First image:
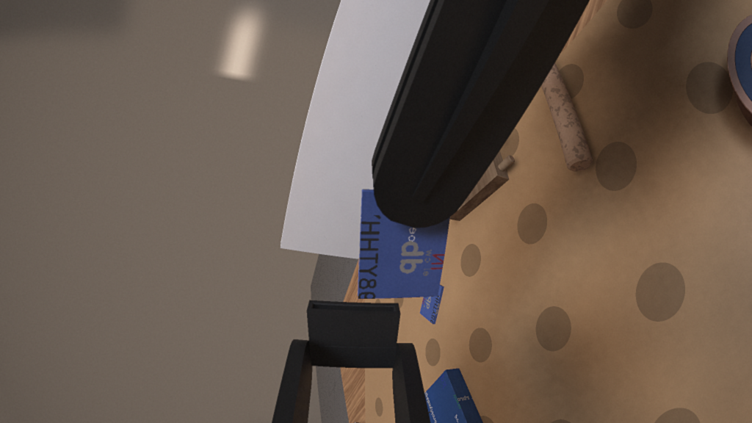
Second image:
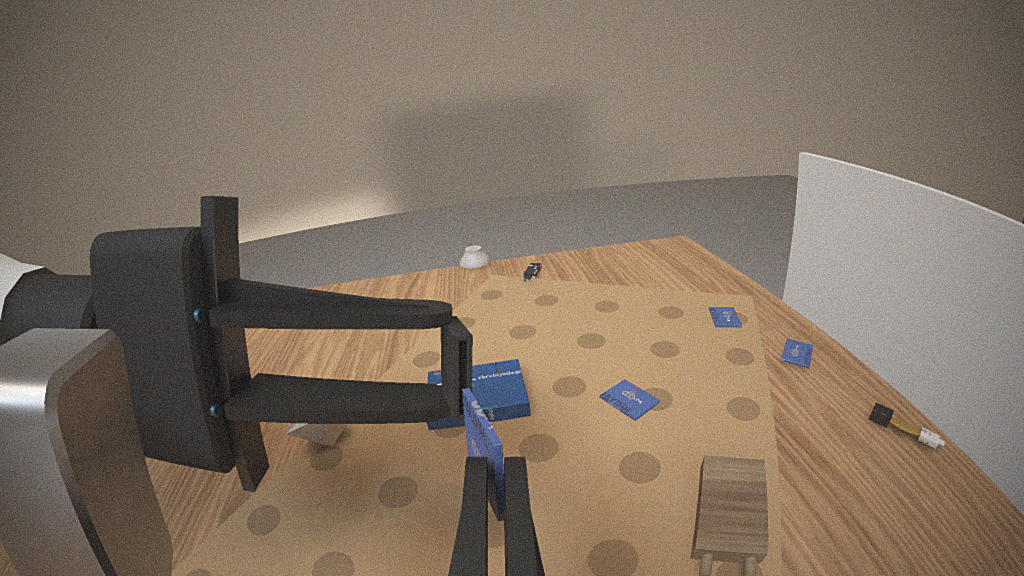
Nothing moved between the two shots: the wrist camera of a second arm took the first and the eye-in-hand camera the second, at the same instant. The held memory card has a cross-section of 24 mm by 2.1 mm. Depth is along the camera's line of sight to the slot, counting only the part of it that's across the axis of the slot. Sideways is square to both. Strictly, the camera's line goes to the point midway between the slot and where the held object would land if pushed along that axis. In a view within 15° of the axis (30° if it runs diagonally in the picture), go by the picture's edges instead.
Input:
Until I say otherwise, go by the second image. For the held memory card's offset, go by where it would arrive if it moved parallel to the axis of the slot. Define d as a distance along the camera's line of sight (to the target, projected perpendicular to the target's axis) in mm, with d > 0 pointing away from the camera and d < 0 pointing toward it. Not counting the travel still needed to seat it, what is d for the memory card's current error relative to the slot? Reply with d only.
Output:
12.1

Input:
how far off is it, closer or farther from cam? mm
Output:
farther, 12.1 mm

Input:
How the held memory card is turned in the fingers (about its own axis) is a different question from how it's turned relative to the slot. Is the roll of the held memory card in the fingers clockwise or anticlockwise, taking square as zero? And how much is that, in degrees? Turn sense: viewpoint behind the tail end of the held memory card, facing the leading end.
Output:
3° anticlockwise

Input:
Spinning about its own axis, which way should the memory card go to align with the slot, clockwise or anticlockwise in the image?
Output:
It should go clockwise.
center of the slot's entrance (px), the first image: (353, 307)
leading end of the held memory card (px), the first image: (398, 296)
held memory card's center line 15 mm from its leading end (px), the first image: (403, 251)
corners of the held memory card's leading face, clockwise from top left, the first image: (357, 295), (435, 292), (437, 296), (358, 299)
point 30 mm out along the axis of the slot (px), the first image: (356, 211)
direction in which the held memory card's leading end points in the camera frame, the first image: [-0.05, 0.96, 0.27]
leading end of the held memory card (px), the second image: (468, 423)
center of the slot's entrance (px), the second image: (463, 379)
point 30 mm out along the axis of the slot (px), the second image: (491, 427)
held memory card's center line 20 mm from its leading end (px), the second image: (486, 459)
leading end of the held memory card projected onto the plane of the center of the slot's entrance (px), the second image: (465, 417)
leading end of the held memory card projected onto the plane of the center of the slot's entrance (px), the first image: (397, 307)

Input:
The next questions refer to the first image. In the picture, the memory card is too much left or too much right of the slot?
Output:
Too much right

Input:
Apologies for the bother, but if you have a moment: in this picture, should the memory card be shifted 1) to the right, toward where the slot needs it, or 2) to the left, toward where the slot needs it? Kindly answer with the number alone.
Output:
2
